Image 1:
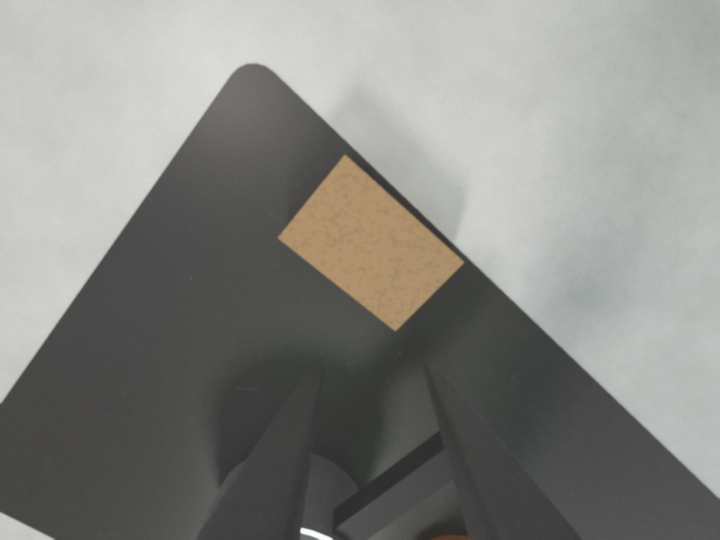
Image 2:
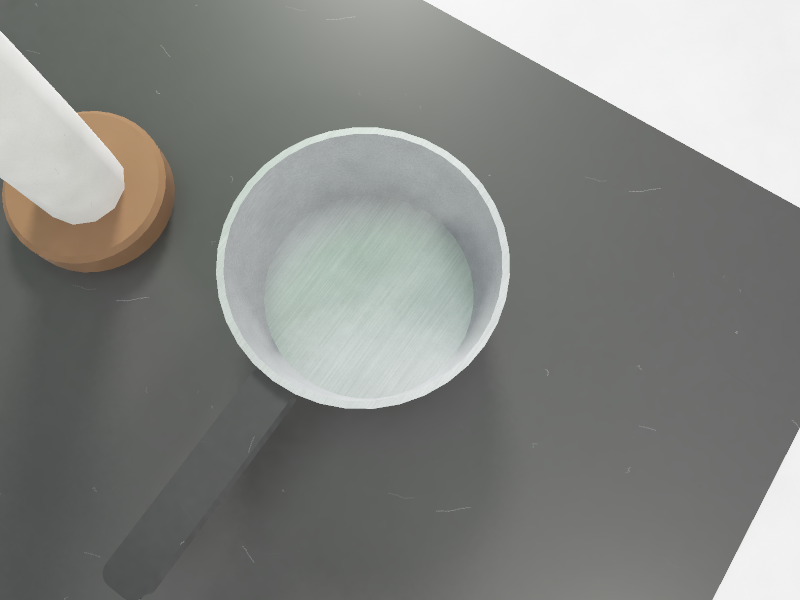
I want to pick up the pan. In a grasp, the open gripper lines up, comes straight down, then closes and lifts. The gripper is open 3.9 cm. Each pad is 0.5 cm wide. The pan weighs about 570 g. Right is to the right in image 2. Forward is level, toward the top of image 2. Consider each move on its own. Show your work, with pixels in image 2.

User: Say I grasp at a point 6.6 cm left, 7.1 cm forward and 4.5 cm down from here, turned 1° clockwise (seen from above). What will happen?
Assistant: Open fingertips: (97, 592) and (187, 582)
Their height above the table: 5.6 cm
Way in: clear.
The fingers overlap it by 0.5 cm from their tips.
They meet a corner or a slope.
That's too steep for friction to hold.
Answer: It slips out as the fingers close.

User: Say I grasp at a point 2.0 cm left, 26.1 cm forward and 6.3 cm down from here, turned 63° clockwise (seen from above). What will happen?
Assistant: Open fingertips: (252, 165) and (291, 223)
Their height above the table: 3.9 cm
Way in: clear.
The fingers overlap it by 2.6 cm from their tips.
Width at the pads: 0.8 cm
Once gripped, the pads press on it about 10° from head-on.
Weight: about 570 g
Center of mass: (359, 294), 6.7 cm horizontally from the middle of where it's gripped
That's more twist than the pads can resist.
Answer: It swings in the fingers, since they grip too far from its center of mass.
